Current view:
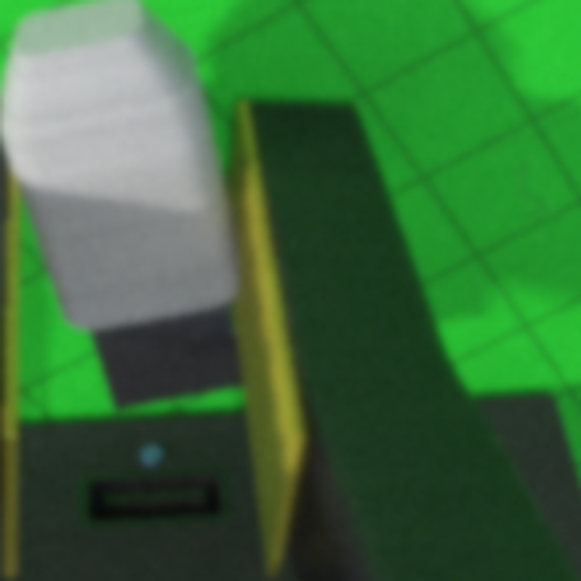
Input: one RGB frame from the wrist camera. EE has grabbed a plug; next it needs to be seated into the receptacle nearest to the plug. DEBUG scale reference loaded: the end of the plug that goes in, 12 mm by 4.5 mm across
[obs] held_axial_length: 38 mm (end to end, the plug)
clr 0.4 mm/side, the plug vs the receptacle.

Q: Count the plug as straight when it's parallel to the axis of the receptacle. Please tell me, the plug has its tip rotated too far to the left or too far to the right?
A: Too far to the right.
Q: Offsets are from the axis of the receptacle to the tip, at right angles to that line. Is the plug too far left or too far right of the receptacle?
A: right
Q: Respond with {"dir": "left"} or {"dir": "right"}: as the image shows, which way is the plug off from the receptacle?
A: {"dir": "right"}
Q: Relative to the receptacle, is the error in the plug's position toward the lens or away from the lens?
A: Toward the lens
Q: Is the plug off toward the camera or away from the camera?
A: toward the camera
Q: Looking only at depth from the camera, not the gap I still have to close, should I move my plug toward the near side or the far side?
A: Toward the far side.
